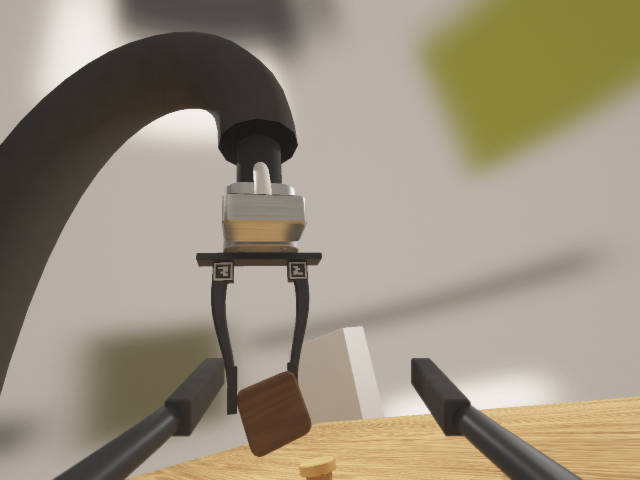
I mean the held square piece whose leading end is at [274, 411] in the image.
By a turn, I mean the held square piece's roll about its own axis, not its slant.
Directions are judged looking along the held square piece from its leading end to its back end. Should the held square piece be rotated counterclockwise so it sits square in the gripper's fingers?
No
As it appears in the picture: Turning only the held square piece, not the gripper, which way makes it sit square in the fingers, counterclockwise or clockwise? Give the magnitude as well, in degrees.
18° clockwise
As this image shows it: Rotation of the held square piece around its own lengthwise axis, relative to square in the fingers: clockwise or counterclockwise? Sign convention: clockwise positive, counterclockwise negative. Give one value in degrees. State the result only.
-18
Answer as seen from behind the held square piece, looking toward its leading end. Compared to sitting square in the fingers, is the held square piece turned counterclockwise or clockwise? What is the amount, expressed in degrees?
18° clockwise
